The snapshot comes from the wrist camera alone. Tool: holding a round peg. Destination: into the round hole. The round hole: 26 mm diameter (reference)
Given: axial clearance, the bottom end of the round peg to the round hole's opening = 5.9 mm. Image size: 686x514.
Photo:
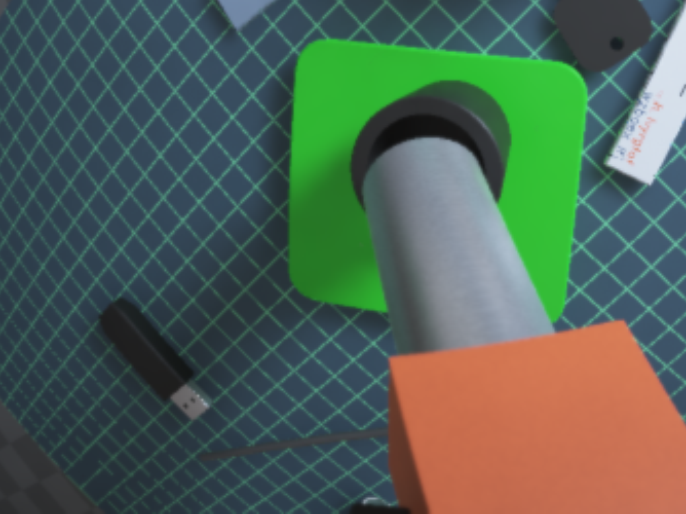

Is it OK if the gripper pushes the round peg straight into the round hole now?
Not yet. Swing the round peg's rear end 19 deg left and 26 deg up in the image, pivoting on its leading end. Then guide it straight in.
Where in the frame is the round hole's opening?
(425,173)
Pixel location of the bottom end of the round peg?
(420,180)
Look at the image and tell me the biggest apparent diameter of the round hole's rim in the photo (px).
121 px
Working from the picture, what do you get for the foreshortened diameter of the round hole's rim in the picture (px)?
114 px
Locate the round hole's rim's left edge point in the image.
(367,171)
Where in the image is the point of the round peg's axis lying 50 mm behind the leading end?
(489,383)
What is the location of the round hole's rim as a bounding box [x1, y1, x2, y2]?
[367, 114, 485, 231]
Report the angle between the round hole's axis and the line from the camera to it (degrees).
16 deg
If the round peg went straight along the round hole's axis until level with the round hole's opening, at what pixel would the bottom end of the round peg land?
(425,174)
